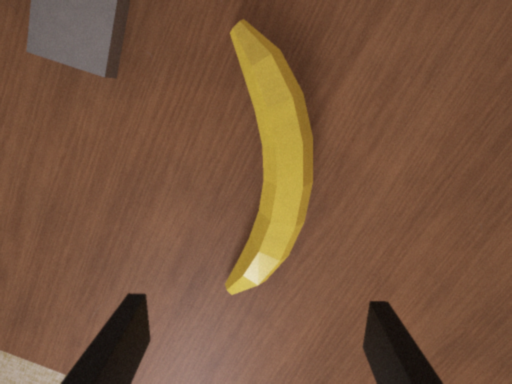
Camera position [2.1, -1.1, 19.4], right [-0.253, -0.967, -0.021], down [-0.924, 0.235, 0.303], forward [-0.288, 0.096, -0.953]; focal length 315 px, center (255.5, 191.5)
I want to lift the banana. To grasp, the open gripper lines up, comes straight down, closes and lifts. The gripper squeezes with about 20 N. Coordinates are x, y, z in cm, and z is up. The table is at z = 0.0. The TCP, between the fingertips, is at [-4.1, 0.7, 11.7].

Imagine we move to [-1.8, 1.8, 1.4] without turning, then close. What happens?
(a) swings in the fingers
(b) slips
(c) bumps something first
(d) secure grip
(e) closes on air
c

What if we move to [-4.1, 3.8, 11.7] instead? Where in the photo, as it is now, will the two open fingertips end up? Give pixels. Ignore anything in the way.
[53, 338] and [262, 345]

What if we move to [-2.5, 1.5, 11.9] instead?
[99, 281] and [329, 288]

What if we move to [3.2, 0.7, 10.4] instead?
[70, 64] and [308, 69]
